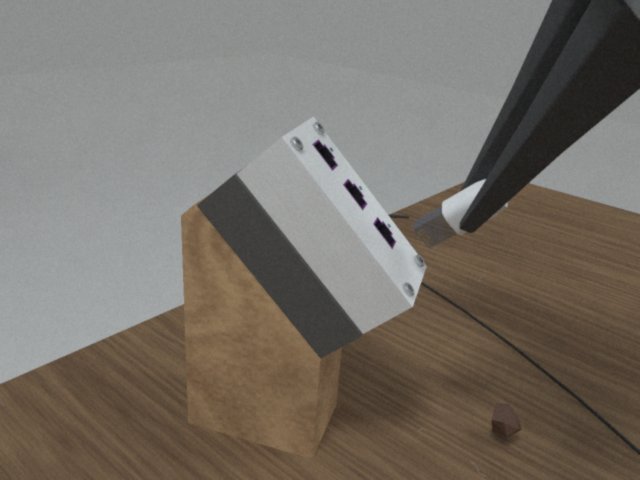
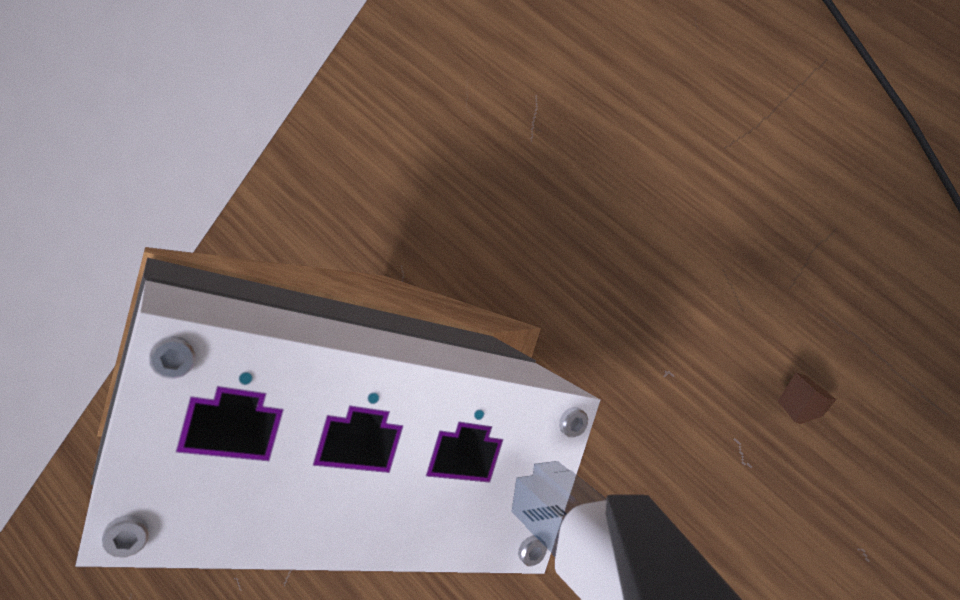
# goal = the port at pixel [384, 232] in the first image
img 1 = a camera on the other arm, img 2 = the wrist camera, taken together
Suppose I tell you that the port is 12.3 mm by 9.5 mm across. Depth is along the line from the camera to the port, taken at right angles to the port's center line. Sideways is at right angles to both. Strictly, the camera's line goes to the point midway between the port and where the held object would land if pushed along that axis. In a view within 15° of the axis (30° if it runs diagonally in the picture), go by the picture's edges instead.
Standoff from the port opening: 12.5 mm
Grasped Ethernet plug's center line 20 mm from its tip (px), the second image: [611, 553]
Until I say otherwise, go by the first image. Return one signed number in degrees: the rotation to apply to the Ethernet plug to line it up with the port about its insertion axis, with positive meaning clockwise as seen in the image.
12
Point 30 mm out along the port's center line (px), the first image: [441, 196]
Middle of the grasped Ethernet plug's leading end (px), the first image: [421, 235]
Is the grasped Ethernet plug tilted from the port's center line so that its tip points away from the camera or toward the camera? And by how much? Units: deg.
Away, 1°
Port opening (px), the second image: [465, 457]
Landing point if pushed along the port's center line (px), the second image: [508, 460]
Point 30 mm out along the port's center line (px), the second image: [549, 542]
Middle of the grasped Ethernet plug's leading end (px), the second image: [540, 489]
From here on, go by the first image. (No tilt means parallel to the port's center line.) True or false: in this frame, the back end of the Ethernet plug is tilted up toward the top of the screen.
False
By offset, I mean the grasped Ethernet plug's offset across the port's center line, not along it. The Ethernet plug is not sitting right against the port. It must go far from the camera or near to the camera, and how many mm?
Near to the camera, by 2.5 mm.
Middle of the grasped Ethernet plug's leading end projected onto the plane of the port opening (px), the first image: [397, 249]
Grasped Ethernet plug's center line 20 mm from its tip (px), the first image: [461, 213]
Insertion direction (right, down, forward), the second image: [-0.44, -0.21, 0.87]
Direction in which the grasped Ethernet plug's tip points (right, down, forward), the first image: [-0.75, 0.46, 0.48]
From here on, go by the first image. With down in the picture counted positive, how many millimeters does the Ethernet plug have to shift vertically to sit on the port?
-9.2 mm
